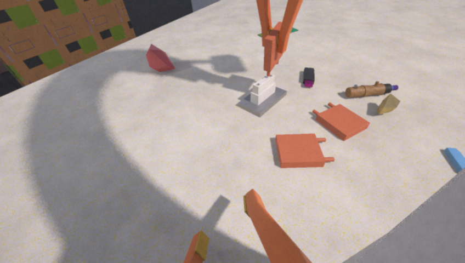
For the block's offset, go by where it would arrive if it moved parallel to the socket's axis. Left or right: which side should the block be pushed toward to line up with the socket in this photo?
left
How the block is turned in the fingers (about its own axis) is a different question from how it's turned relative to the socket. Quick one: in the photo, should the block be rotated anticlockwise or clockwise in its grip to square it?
It should be rotated clockwise in its grip.
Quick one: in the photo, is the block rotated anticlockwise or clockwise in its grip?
It's rotated anticlockwise in its grip.
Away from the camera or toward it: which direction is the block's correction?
Toward the camera.
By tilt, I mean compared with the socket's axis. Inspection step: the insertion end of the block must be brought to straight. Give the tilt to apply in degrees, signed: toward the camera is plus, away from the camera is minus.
10°
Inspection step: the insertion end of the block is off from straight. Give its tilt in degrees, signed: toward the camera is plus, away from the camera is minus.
-10°
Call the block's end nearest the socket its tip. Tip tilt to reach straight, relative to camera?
10° toward the camera.
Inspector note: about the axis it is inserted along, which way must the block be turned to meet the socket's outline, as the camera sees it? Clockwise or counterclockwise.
clockwise
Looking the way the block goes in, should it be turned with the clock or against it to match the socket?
With it
